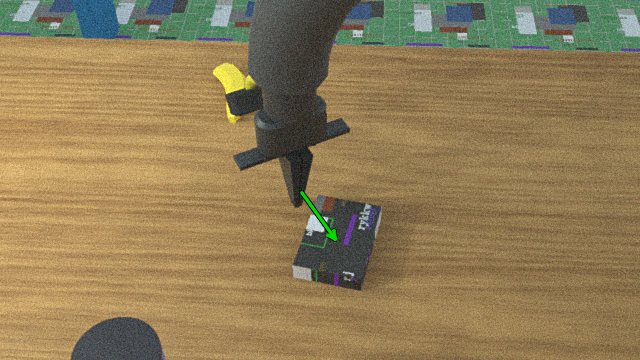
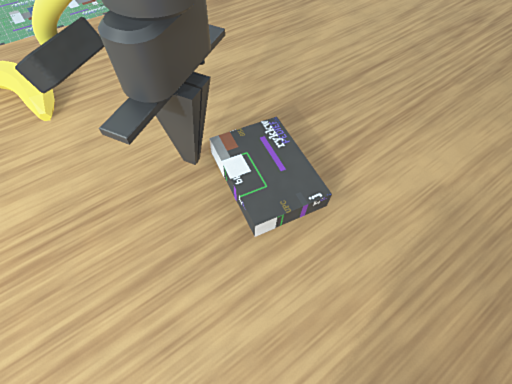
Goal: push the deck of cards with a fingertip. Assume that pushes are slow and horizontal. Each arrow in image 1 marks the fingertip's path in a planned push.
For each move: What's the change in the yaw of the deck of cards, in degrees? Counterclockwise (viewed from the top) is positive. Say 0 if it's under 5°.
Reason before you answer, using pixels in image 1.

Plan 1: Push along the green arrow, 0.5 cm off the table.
Center of mass: (338, 240)
Path: (301, 192) to (335, 239)
The line of the push goes through the center of mass.
The fingertip meets that side 47° from head-on, so it slides along it, and the force ends up left of the center of mass.
That turns it clockwise.
Answer: -19
